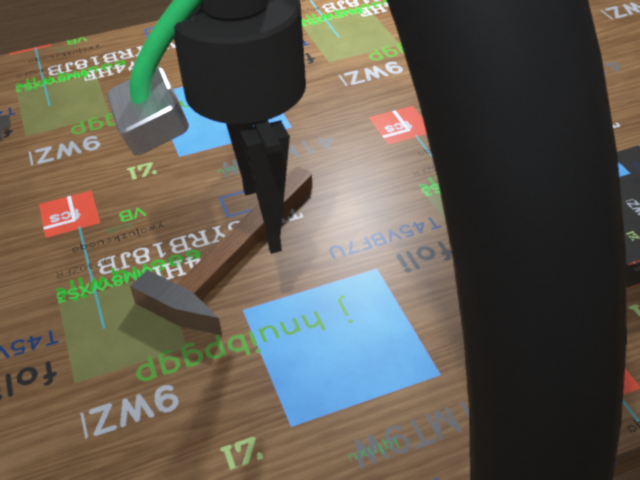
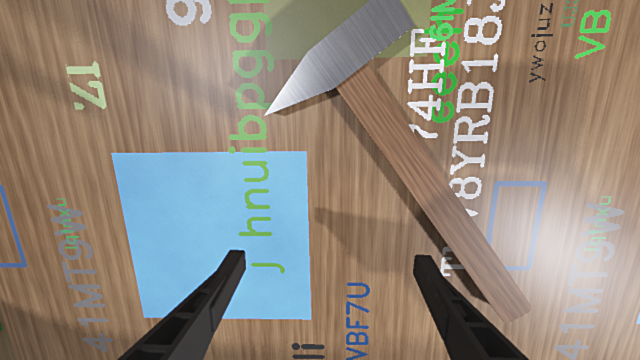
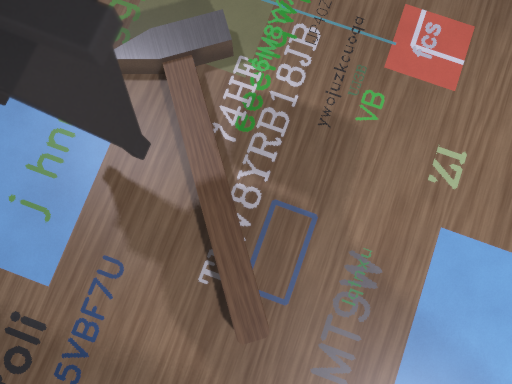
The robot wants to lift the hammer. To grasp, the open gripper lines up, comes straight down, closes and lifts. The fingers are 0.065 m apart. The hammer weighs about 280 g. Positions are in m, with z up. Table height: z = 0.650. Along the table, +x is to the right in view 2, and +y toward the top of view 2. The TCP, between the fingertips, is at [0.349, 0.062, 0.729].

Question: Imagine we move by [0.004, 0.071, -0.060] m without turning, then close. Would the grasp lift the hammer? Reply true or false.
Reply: true

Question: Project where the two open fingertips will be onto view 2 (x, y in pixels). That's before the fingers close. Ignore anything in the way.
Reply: [276, 76] and [403, 77]

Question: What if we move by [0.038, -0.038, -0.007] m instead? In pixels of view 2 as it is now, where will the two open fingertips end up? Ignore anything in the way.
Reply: [340, 328] and [489, 333]

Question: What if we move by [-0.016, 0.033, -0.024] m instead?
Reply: [220, 164] and [368, 167]

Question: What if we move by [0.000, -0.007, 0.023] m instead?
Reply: [228, 314] and [429, 321]

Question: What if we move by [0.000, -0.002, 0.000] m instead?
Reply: [246, 265] and [412, 270]

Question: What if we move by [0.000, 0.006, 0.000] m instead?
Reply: [245, 246] and [414, 251]

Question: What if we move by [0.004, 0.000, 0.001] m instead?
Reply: [256, 261] and [425, 266]

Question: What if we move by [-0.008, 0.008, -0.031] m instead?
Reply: [245, 211] and [381, 215]
